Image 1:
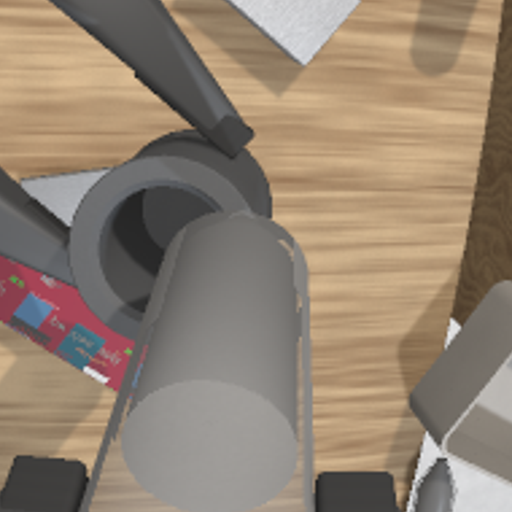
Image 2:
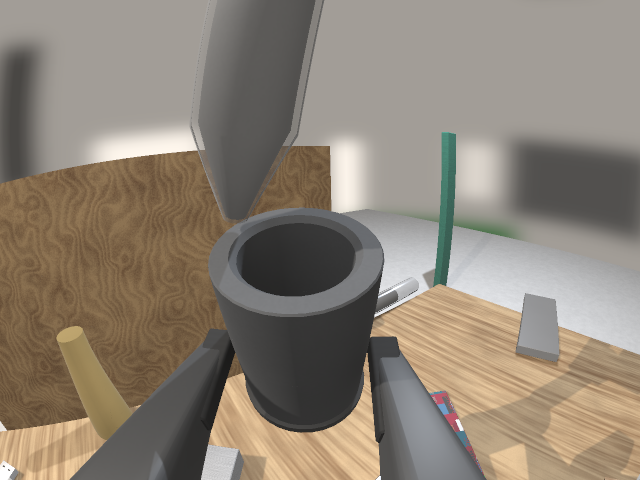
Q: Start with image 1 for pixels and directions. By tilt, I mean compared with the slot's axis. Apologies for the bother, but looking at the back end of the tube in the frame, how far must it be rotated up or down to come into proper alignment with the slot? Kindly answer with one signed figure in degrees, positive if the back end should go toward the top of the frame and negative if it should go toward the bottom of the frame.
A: +12.8°

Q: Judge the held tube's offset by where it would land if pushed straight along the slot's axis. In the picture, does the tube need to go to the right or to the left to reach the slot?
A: It needs to go to the left.

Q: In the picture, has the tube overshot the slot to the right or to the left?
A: It has overshot to the right.

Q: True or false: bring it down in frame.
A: True

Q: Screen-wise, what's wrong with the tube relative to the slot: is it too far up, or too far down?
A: It's too far up on the screen.
